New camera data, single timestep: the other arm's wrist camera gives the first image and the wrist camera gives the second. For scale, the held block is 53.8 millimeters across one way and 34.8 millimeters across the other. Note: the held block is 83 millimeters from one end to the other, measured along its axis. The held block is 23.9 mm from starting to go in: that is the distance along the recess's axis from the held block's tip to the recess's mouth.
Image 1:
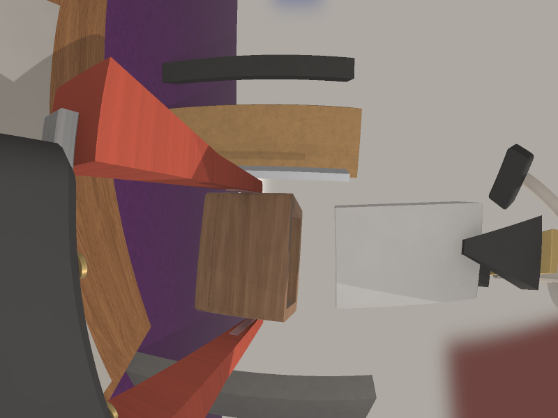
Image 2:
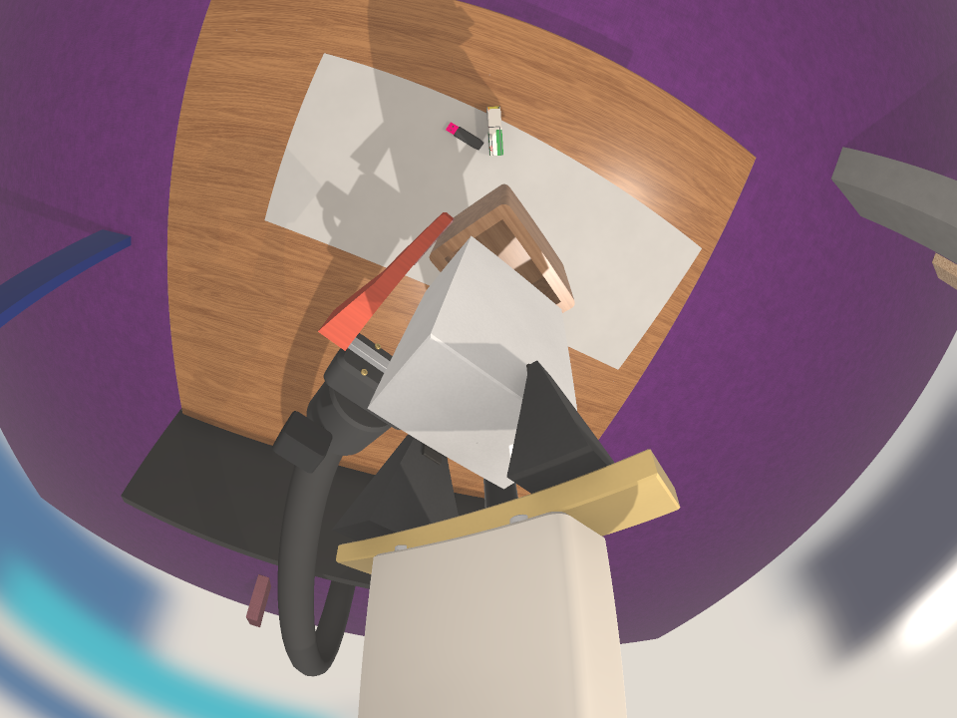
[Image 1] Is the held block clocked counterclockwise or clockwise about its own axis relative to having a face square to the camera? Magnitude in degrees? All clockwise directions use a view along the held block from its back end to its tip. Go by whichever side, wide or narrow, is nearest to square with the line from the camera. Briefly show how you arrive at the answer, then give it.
Across its tip, its midline runs from (334, 207) to (335, 296)
Square to the camera, that would run from (334, 208) to (335, 298)
So it's rolled about 12° counterclockwise
Answer: Counterclockwise, 12°
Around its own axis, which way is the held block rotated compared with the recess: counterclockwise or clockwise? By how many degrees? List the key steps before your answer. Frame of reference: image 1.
Across its tip, its midline runs from (334, 207) to (335, 296)
Matched to the recess, that would run from (334, 208) to (335, 298)
So it's rolled about 15° counterclockwise
Answer: Counterclockwise, 15°
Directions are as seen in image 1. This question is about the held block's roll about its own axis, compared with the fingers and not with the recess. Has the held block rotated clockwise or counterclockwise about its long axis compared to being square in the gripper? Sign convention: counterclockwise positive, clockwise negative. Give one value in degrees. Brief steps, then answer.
Across its tip, its midline runs from (334, 207) to (335, 296)
Square in the fingers, that would run from (334, 208) to (335, 298)
So it's rolled about 15° counterclockwise
Answer: 15
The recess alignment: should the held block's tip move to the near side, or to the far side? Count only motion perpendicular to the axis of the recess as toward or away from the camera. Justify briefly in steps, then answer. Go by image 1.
Image 1: tip at (335, 253), recess at (294, 259)
Image 2: tip at (493, 298), recess at (504, 280)
Let g be the gap along the axis, d the offset away from image 1's camera, and s the offset downward in image 1
s ≈ -4.4 mm
In image 1 it looks 23.3 mm out along the axis: 0.99 g + 0.14 d = 23.3
In image 2 it looks -4.8 mm across the axis (right is positive): 0.79 d + 0.62 s = -4.8
Solving: g = 23.9 mm, d = -2.6 mm
Answer: Far side
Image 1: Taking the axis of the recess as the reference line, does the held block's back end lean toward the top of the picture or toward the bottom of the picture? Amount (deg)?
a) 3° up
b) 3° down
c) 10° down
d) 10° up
a
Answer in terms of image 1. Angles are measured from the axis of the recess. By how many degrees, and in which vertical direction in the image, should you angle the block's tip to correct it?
3° up
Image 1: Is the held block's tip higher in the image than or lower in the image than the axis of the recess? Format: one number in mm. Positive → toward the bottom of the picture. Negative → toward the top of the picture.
-4.4
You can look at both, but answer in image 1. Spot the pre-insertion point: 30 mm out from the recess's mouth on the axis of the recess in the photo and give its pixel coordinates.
(345, 261)
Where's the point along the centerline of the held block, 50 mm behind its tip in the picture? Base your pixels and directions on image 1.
(419, 250)
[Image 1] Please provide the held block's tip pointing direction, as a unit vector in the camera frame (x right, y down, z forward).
[-0.98, 0.03, 0.20]
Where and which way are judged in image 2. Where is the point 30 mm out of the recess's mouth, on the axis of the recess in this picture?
(503, 308)
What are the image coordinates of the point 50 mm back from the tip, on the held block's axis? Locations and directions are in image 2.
(483, 360)
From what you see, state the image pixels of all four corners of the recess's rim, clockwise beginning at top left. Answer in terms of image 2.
(444, 258), (502, 219), (561, 301), (505, 332)
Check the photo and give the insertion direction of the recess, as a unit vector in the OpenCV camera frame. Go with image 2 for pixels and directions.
[0.06, -0.61, 0.79]
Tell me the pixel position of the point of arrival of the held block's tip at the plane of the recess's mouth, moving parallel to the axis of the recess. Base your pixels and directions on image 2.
(495, 276)
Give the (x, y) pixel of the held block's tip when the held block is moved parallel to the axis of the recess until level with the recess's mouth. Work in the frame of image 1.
(294, 251)
